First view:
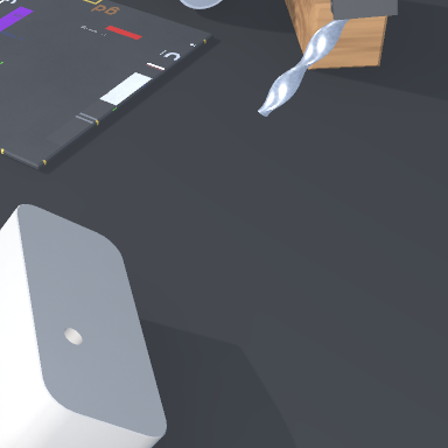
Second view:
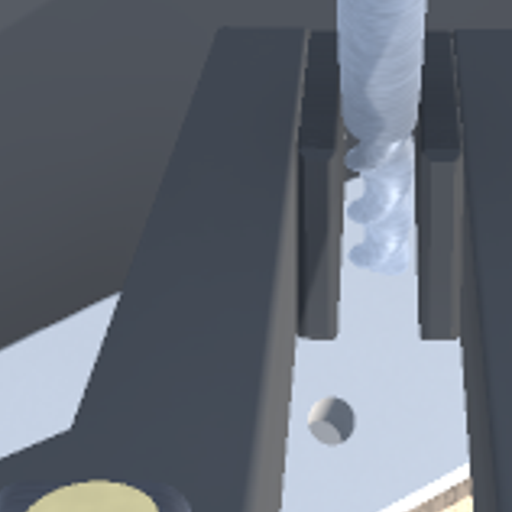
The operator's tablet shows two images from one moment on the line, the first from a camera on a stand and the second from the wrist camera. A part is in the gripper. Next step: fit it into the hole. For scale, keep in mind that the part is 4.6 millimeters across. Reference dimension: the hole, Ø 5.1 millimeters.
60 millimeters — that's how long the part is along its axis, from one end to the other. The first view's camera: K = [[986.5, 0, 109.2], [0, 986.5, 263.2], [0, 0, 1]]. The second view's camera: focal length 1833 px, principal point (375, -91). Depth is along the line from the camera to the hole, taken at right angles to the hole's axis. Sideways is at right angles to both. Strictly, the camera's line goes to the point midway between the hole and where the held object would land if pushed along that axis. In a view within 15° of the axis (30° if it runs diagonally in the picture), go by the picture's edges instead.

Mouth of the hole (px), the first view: (73, 336)
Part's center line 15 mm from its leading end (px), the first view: (312, 54)
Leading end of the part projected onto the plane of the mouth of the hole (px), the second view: (306, 418)

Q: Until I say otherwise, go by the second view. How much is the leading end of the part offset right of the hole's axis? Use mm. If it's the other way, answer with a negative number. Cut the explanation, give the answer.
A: -2.8
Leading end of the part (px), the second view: (379, 259)
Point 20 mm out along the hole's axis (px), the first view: (122, 278)
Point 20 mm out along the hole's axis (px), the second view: (350, 385)
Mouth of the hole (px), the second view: (331, 421)
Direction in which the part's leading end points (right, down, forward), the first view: [-0.59, 0.71, 0.37]

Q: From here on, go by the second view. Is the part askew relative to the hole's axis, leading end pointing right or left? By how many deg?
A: 6.5° right

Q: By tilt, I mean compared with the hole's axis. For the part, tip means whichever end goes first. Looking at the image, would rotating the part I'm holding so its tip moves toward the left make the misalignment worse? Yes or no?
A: No

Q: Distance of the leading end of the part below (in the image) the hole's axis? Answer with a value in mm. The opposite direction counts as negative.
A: -0.2

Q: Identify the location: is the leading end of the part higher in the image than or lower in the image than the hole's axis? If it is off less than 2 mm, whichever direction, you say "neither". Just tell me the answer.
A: neither
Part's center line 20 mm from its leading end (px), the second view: (379, 178)
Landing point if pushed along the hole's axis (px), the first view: (77, 331)
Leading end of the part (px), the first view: (262, 113)

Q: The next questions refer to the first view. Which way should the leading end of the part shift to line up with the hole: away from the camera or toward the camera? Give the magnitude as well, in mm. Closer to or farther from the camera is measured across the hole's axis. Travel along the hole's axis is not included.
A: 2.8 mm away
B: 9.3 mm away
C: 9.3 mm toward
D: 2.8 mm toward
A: D
